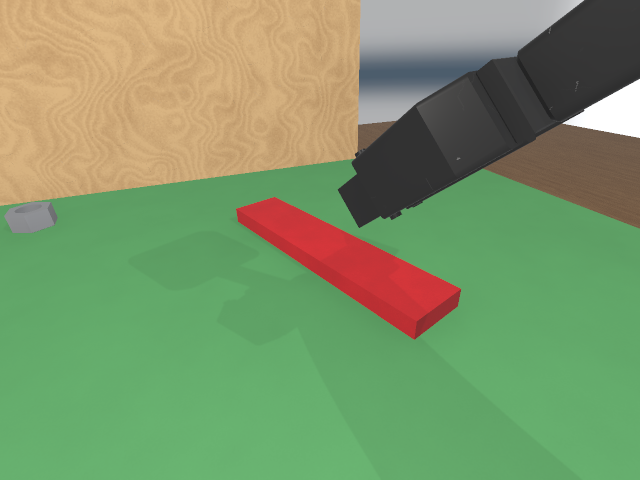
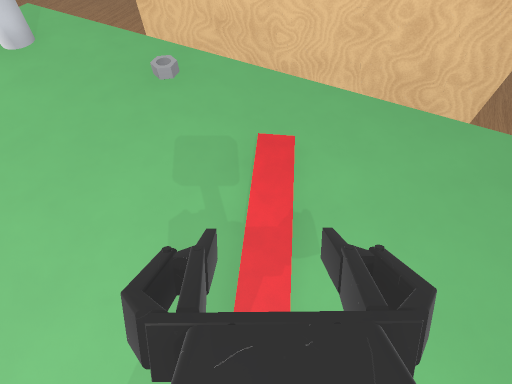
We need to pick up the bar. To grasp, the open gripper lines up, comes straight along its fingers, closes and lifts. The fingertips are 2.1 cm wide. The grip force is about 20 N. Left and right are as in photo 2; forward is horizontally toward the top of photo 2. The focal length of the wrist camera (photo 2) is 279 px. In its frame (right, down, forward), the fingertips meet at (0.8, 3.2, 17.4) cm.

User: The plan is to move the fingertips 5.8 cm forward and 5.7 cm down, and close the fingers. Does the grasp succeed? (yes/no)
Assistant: yes

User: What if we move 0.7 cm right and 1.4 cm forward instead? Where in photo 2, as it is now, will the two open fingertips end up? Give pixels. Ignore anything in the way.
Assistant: (229, 223) and (329, 223)

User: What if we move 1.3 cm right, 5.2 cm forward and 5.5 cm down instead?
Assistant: (242, 216) and (315, 216)
